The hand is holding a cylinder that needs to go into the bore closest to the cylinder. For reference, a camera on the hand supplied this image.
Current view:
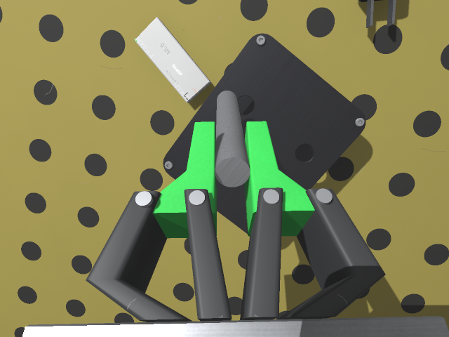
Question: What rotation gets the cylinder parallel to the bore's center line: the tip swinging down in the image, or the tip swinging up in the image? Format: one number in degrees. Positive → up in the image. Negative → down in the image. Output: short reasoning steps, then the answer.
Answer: Tip at (227, 100)
50 mm back along its center line: (230, 139)
If it were straight, that would be at (217, 100)
The difference has a component of 39.7 px down in the image
At about 2.66 px/mm, that's 39.7 / 2.66 = 14.9 mm
Its back end leans asin(14.9 / 50) = 17° that way, so its tip points up in the image
So: -17
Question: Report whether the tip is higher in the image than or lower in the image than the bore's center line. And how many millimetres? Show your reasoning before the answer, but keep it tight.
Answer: Tip at (227, 100), bore at (244, 105)
Gap along the axis ≈ 18.8 mm
Pushed straight in, it lands at (229, 100)
Its miss has a component of 4.7 px up in the image
Scale that way ≈ 1.69 px/mm
Offset = 4.7 / 1.69 = 2.8 mm
So: 2.8 mm higher
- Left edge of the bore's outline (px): (235, 105)
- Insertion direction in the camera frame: [0.08, -0.23, 0.97]
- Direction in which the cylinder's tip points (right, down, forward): [-0.02, -0.51, 0.86]
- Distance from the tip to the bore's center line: 9.9 mm
